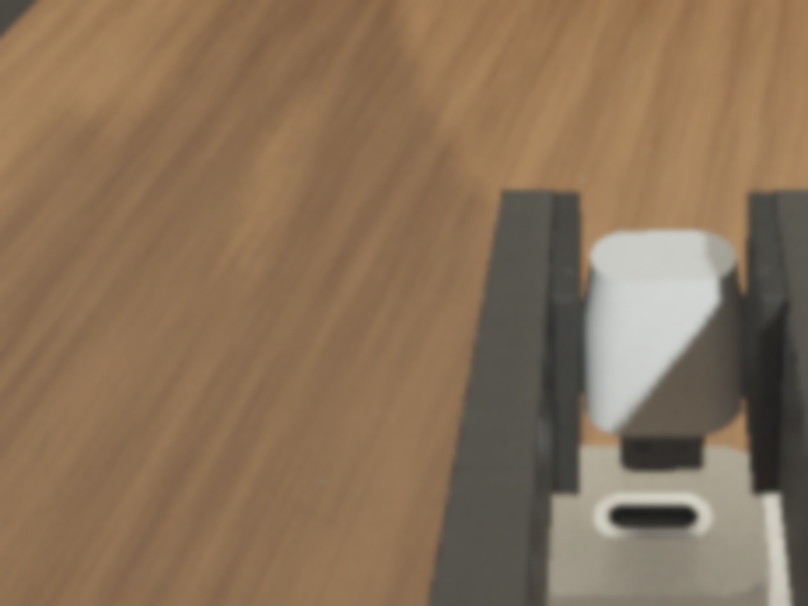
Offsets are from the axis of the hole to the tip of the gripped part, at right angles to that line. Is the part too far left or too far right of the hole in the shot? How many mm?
Right, 0.9 mm
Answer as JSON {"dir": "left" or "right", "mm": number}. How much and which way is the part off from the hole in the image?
{"dir": "right", "mm": 0.9}
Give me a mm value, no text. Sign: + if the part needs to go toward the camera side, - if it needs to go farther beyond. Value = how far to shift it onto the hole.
2.5
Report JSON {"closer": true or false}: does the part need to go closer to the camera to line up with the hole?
{"closer": true}
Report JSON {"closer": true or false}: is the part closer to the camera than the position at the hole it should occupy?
{"closer": false}
